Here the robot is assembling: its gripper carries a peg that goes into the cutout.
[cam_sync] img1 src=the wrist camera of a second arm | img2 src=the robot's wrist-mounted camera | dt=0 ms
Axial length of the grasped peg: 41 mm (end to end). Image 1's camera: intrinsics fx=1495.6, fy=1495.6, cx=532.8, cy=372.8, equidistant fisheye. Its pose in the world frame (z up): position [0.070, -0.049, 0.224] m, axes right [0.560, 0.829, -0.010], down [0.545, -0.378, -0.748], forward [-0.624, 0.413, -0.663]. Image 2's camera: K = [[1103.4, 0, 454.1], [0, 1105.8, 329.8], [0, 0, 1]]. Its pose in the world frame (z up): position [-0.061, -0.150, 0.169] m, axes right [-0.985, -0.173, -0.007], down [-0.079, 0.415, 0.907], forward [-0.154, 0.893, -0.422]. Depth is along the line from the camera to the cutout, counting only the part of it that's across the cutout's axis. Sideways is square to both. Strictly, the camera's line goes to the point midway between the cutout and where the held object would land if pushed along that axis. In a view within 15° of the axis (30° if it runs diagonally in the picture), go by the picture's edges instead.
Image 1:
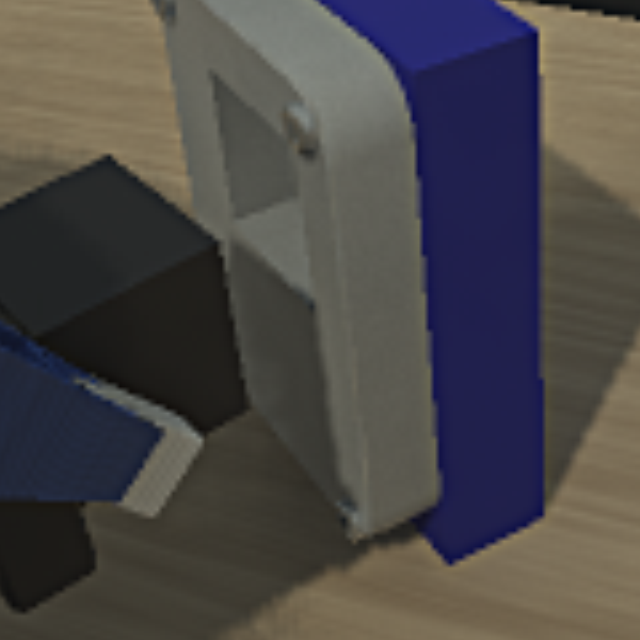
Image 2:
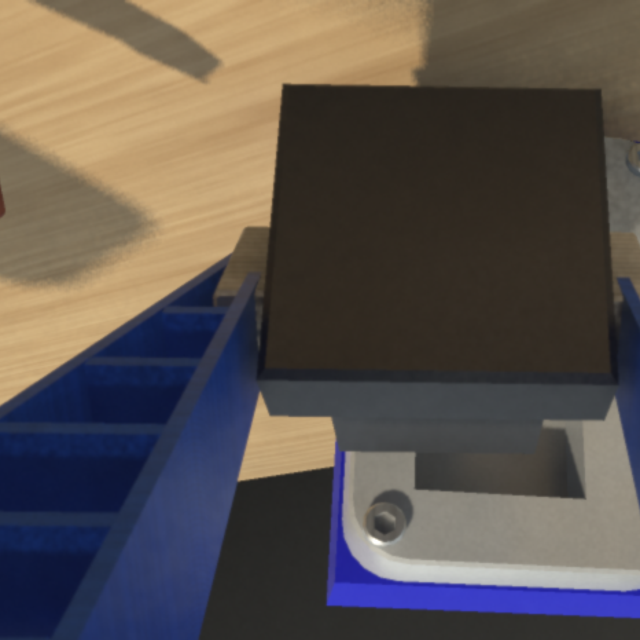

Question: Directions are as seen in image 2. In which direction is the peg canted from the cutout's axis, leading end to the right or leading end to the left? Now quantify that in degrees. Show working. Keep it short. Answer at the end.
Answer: Leading end at (438, 362)
30 mm back along its center line: (439, 265)
If it were straight, that would be at (477, 266)
The difference has a component of 34.0 px to the left
At about 8.2 px/mm, that's 34.0 / 8.2 = 4.1 mm
Its back end leans asin(4.1 / 30) = 8° that way, so its leading end points to the right
Answer: Right, 8 degrees
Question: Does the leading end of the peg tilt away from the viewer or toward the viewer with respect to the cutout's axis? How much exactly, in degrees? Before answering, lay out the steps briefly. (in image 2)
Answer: Leading end at (438, 362)
30 mm back along its center line: (439, 265)
If it were straight, that would be at (477, 266)
The difference has a component of 14.6 px toward the viewer
At about 7.16 px/mm, that's 14.6 / 7.16 = 2.0 mm
Its back end leans asin(2.0 / 30) = 4° that way, so its leading end points away from the viewer
Answer: Away, 4 degrees
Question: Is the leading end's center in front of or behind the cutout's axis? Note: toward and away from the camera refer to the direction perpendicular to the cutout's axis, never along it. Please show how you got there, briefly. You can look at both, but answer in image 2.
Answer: Image 2: leading end at (438, 362), cutout at (500, 412)
Image 1: leading end at (177, 281), cutout at (261, 188)
Let g be the gap along the axis, d the offset away from image 2's camera, and s the offset to the right in image 2
s ≈ -12.0 mm
In image 2 it looks 1.5 mm out along the axis: 0.41 g + 0.91 d + 0.07 s = 1.5
In image 1 it looks 14.6 mm out along the axis: 0.95 g + 0.26 d + 0.15 s = 14.6
Solving: g = 18.9 mm, d = -5.9 mm
Answer: In front
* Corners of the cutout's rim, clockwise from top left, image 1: (209, 66), (294, 149), (315, 314), (233, 221)
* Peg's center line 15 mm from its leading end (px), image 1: (81, 331)
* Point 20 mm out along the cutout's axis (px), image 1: (133, 237)
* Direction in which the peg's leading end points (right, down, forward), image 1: [0.73, -0.45, 0.51]
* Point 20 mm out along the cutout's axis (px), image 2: (528, 364)
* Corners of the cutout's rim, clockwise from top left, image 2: (418, 328), (579, 341), (586, 499), (414, 489)
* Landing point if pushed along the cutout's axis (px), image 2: (419, 408)
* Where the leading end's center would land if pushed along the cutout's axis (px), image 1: (303, 231)
